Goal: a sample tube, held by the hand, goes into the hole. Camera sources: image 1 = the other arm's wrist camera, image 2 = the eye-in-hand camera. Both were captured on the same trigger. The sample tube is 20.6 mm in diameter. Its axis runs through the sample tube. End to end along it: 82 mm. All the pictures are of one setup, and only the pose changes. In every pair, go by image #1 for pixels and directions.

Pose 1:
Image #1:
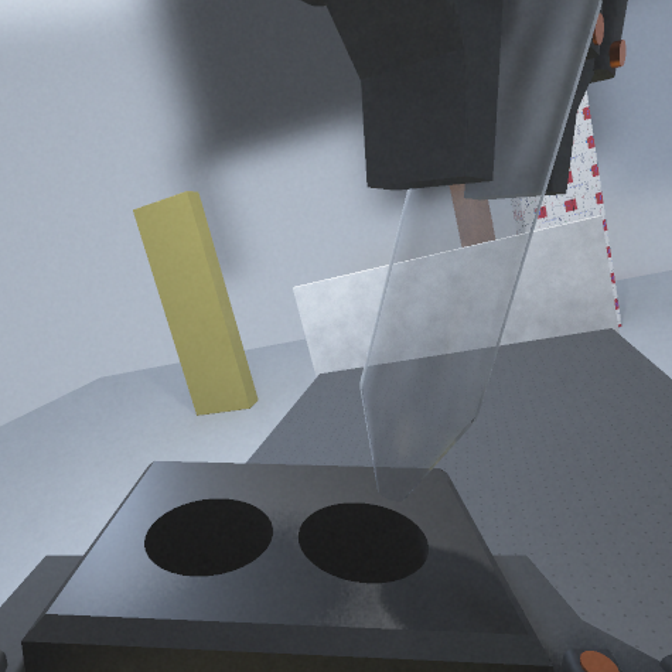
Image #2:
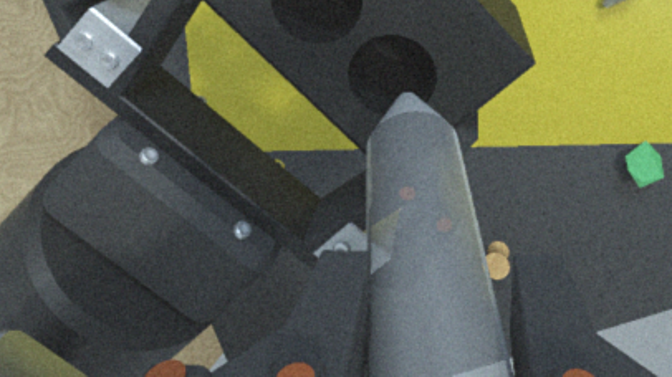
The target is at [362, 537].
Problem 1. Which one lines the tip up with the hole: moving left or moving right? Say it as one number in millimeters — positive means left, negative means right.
4.9

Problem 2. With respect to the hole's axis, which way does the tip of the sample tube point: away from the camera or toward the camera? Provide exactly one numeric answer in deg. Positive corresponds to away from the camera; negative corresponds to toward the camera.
-3

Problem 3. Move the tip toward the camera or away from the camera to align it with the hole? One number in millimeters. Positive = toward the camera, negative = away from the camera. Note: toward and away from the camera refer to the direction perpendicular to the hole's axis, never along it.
2.2

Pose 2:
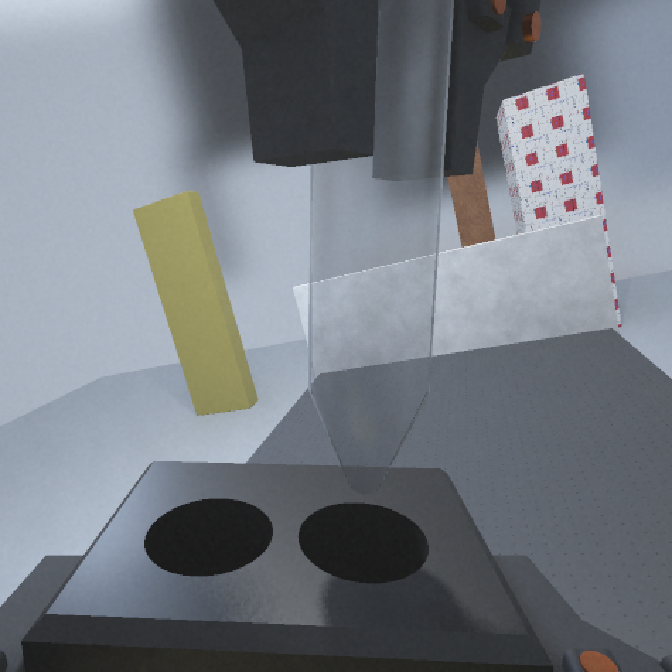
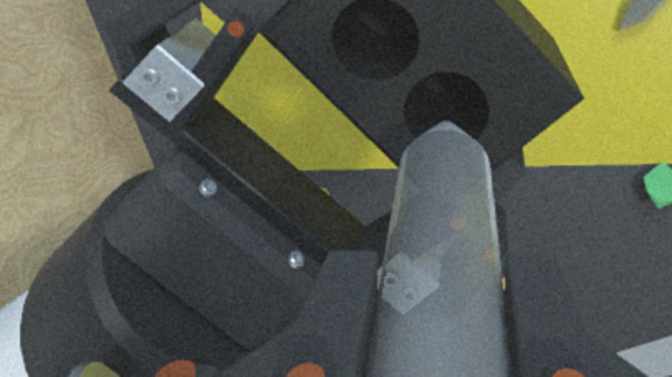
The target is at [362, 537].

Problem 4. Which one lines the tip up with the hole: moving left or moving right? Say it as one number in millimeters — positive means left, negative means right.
0.0

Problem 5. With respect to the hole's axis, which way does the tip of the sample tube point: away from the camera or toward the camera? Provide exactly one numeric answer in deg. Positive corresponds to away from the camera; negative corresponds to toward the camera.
0

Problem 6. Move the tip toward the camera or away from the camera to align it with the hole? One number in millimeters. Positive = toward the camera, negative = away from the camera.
0.0

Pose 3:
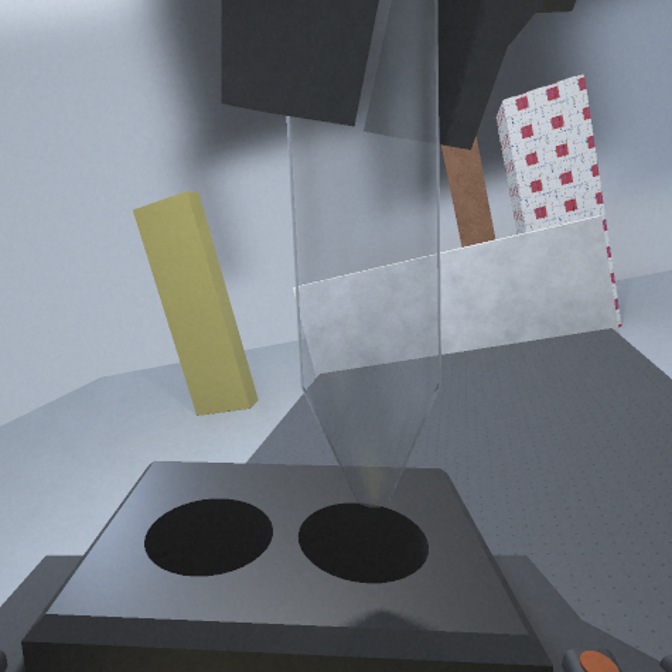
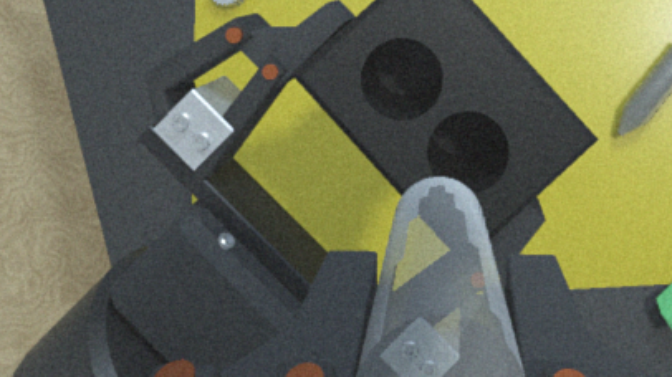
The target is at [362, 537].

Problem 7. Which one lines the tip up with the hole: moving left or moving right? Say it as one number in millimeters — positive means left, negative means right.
1.5

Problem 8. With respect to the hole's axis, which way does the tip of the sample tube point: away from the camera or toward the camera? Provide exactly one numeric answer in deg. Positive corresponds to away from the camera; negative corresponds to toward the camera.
-3

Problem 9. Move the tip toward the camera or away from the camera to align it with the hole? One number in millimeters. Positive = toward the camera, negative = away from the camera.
-11.6
